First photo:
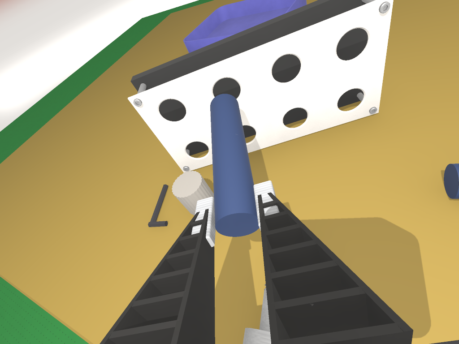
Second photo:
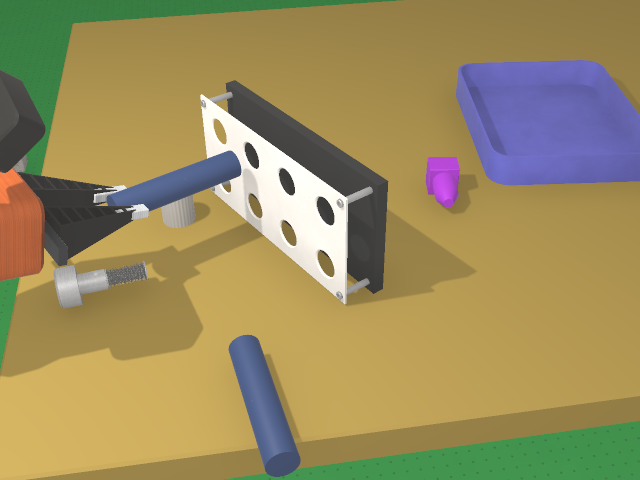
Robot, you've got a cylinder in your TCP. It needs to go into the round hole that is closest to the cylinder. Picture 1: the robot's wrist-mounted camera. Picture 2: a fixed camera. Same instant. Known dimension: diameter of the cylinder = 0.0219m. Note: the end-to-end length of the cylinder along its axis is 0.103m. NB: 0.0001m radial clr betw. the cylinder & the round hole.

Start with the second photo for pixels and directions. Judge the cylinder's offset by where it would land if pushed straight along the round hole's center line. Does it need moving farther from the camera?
No.

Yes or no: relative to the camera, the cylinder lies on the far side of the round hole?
Yes

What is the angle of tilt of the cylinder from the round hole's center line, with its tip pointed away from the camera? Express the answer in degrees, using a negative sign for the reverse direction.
0

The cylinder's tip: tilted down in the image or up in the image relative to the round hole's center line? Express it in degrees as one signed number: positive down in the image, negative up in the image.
0
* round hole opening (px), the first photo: x=226, y=91
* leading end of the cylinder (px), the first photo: x=224, y=106
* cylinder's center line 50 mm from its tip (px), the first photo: x=229, y=150
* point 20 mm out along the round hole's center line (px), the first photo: x=228, y=105
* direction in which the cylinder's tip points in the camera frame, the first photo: [-0.08, -0.72, 0.69]
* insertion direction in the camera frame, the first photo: [-0.08, -0.72, 0.69]
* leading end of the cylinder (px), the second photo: x=233, y=163
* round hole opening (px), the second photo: x=250, y=156
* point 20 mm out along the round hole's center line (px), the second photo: x=229, y=164
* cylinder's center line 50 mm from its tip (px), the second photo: x=177, y=184
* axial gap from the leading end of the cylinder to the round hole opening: 13.3 mm
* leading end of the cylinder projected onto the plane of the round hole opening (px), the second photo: x=248, y=158
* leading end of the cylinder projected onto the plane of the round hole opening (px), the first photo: x=223, y=97
